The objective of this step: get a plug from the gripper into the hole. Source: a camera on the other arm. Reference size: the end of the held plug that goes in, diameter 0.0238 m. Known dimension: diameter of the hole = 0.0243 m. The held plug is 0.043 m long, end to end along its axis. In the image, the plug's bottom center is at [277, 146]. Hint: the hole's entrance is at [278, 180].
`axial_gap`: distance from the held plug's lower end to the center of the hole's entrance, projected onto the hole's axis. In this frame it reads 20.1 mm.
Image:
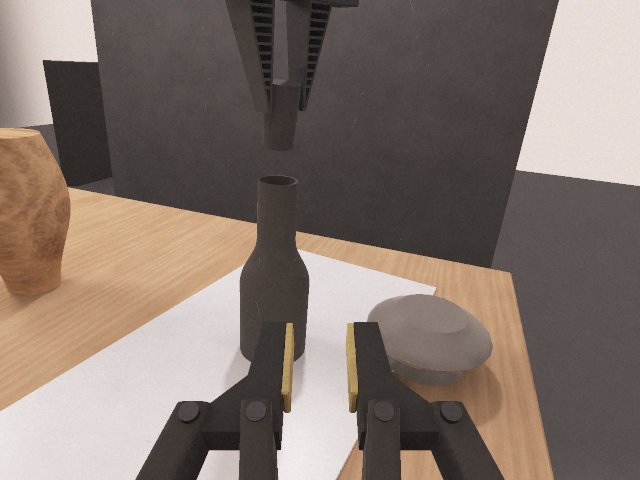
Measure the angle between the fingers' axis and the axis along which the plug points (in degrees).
6.5
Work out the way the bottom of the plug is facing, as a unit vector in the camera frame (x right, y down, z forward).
[-0.12, 0.87, 0.48]
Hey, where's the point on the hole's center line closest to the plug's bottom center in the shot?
[279, 150]
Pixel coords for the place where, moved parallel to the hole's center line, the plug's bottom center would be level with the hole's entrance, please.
[276, 174]
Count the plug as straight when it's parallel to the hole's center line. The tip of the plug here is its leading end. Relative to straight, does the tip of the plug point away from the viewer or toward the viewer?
away
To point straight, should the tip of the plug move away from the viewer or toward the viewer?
toward
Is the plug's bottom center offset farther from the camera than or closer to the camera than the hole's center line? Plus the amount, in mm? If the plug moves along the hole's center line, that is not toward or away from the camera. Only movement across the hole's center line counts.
Unclear from this view: somewhere between 14 mm farther and 26 mm farther. A closer look or another angle would help.
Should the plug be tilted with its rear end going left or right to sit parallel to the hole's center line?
Left
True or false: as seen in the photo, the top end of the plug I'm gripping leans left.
False
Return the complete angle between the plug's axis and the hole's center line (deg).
6.6
